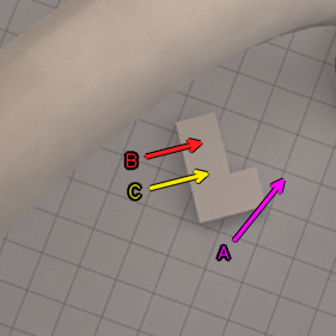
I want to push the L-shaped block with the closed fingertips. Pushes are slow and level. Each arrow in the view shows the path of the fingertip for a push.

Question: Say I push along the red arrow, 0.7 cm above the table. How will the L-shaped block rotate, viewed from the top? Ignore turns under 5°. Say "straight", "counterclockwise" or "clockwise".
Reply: clockwise
